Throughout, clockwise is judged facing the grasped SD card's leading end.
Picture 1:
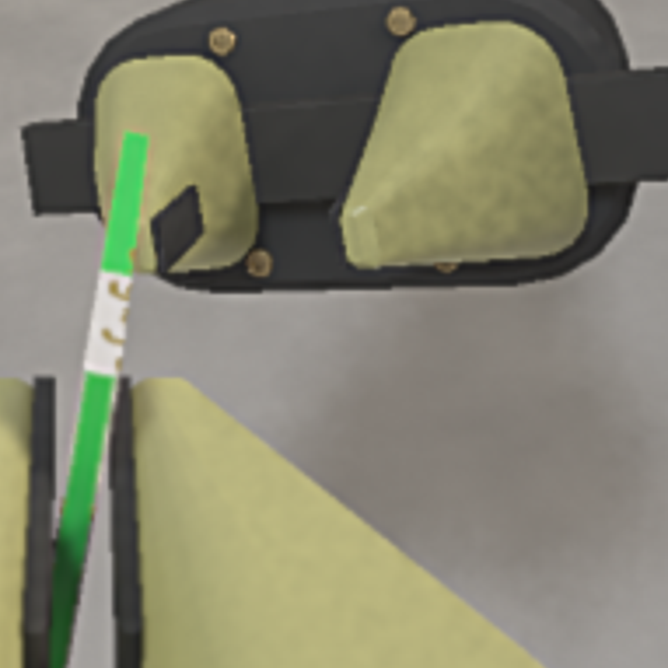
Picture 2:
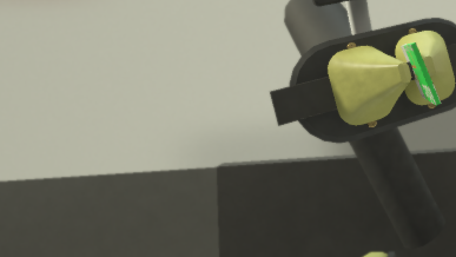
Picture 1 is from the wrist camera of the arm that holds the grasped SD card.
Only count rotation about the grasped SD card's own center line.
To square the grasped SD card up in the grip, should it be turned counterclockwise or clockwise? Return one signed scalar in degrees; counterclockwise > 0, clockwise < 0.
-9
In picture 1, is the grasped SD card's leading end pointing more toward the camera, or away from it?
Away
